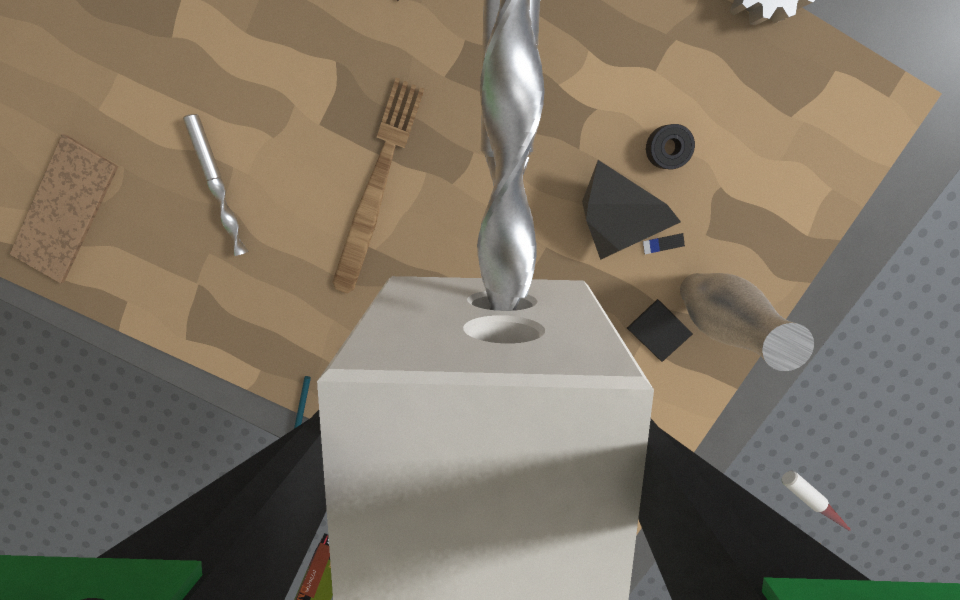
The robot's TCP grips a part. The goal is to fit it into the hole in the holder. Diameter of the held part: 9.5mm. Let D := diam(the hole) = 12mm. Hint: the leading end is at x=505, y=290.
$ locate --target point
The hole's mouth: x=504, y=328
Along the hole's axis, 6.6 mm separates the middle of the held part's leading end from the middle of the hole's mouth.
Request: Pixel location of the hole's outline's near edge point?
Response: x=503, y=341
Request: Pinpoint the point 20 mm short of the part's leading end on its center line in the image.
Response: x=509, y=165
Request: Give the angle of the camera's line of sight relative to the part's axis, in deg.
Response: 74.1°
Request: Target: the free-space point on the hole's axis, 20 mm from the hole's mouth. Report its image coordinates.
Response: x=508, y=208
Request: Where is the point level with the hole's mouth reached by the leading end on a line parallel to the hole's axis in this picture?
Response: x=504, y=328
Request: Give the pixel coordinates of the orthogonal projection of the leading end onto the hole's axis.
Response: x=505, y=290
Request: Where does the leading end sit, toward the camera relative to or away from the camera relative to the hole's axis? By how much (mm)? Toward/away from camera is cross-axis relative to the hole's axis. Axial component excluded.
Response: 0.0 mm
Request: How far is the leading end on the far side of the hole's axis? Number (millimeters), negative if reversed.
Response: 0.0
